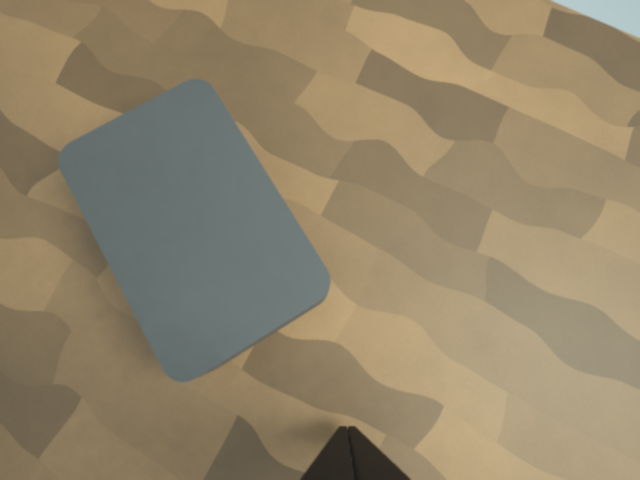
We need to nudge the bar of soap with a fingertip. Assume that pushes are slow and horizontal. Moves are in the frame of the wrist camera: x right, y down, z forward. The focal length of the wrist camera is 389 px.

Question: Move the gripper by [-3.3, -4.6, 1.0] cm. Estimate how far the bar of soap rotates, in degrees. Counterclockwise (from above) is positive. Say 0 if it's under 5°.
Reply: 0

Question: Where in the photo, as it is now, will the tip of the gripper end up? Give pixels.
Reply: [250, 295]

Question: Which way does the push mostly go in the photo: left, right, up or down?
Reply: up

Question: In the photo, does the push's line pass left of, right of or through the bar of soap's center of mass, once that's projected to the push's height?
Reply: Through it
